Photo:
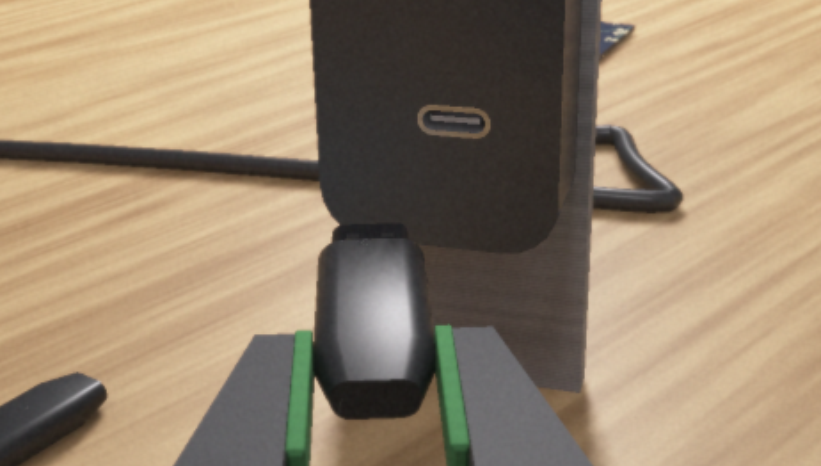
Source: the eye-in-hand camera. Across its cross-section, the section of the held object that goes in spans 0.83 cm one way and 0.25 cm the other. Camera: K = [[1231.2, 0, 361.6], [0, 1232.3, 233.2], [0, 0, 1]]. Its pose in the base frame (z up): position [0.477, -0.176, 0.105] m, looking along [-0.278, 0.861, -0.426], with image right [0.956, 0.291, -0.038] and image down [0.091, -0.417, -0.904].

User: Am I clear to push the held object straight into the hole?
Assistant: Not yet. Swing the held object's rear end 19° to the left, pivoting on its tip. Then guide it straight in.

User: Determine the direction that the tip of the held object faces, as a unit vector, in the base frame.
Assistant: [-0.30, 0.95, -0.02]

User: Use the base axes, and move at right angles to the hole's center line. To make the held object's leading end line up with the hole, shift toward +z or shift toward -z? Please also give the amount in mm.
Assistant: 0 mm

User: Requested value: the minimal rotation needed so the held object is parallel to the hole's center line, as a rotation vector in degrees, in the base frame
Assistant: [1, 0, -19]

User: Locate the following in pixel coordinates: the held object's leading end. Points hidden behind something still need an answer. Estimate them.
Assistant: [370, 233]

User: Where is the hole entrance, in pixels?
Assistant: [453, 121]

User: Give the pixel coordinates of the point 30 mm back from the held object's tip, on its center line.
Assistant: [375, 374]

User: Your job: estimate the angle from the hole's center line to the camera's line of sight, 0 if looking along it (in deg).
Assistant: 25°

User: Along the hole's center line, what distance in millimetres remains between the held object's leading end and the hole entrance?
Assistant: 36 mm

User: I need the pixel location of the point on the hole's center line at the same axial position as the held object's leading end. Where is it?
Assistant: [370, 233]

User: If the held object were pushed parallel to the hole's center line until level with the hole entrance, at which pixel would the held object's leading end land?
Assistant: [453, 121]

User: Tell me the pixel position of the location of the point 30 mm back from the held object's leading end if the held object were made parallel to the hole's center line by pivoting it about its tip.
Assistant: [264, 375]
